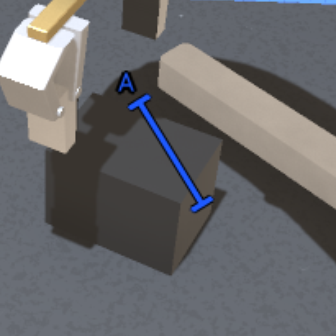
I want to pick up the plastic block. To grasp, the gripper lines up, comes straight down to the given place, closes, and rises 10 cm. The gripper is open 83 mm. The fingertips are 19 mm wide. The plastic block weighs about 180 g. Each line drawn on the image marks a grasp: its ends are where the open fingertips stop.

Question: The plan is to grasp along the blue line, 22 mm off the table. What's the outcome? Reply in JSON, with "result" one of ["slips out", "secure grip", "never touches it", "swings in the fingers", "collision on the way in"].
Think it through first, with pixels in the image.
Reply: Open fingertips: (139, 102) and (202, 204)
Way in: a finger hits the plastic block at (208, 161).
Answer: {"result": "collision on the way in"}
